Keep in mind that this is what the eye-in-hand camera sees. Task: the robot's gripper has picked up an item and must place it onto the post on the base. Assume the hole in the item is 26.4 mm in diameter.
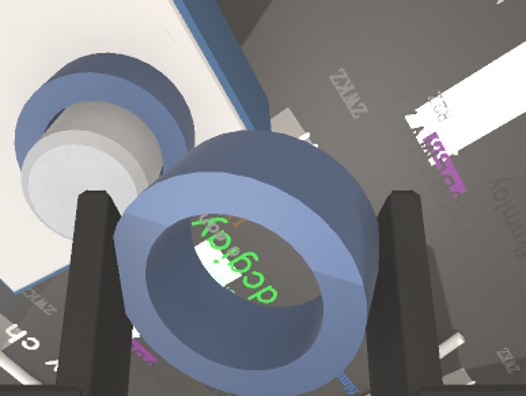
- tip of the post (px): [83, 195]
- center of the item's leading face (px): [264, 241]
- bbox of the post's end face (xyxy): [28, 144, 137, 241]
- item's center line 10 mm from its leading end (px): [245, 273]
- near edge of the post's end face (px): [91, 147]
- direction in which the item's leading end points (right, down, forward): [0.31, -0.52, 0.80]
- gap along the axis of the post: 18.1 mm
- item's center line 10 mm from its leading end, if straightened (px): [266, 277]
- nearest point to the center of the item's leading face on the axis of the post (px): [55, 246]
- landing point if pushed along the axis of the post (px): [262, 191]
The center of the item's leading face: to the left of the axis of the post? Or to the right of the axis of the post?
right
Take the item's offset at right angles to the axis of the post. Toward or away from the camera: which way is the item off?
Toward the camera
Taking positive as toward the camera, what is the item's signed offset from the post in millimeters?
+11.2 mm
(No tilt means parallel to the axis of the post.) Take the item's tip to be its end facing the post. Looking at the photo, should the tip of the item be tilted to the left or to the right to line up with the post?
To the left.
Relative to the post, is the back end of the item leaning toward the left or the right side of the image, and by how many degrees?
Toward the left side, 18 degrees
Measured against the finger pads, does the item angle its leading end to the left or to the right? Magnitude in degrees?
18° right
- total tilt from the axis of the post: 18°
